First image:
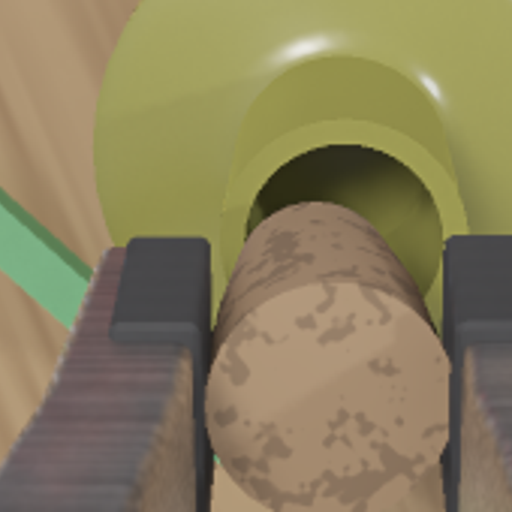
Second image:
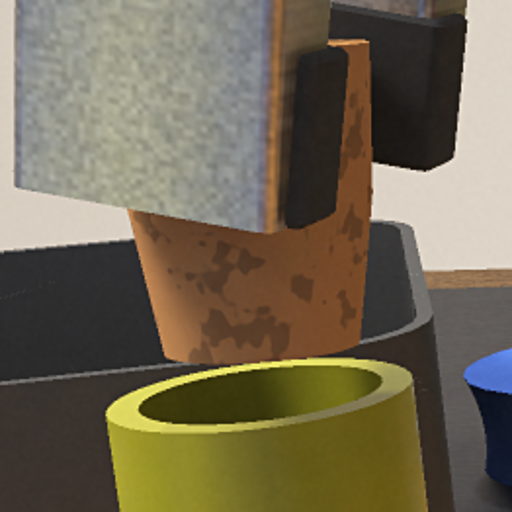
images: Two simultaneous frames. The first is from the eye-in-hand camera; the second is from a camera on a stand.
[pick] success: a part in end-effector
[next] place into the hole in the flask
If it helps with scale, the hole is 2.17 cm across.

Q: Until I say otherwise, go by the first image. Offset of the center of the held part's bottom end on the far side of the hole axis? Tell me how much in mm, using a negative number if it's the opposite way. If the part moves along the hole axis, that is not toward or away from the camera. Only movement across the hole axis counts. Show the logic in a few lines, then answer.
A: The first image: leading end at (314, 279), hole at (344, 241)
The second image: leading end at (263, 347), hole at (262, 393)
Let g be the gap along the axis, d the offset away from the first image's camera, and s the offset to the right in the first image
s ≈ -3.2 mm
In the first image it looks 3.8 mm out along the axis: 0.35 g + 0.94 d + 0.02 s = 3.8
In the second image it looks 4.1 mm out along the axis: 0.98 g - 0.09 d + 0.2 s = 4.1
Solving: g = 5.0 mm, d = 2.2 mm
Answer: +2.2
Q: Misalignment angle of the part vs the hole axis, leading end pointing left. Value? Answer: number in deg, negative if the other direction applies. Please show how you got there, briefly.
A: Leading end at (314, 279)
20 mm back along its center line: (325, 366)
If it were straight, that would be at (312, 362)
The difference has a component of 13.0 px right
At about 10.71 px/mm, that's 13.0 / 10.71 = 1.2 mm
Its rear end leans asin(1.2 / 20) = 3° that way, so its leading end points left
Answer: +3
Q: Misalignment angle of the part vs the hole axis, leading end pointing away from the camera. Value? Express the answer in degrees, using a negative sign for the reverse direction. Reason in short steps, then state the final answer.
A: If it were straight, the part would be seen about 22° from end-on
It's seen about 23° from end-on
Its rear end leans 23 - 22 = 1° farther from the camera, so its leading end points closer to the camera
Answer: -1
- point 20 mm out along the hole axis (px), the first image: (346, 316)
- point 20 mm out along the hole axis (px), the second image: (234, 180)
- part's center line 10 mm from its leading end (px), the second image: (254, 237)
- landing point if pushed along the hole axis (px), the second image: (270, 401)
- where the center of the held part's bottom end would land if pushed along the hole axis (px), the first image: (314, 261)
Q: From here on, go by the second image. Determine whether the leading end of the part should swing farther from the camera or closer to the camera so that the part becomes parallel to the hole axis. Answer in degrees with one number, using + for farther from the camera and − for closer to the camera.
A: +3
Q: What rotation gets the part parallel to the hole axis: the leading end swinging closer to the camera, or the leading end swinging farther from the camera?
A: farther
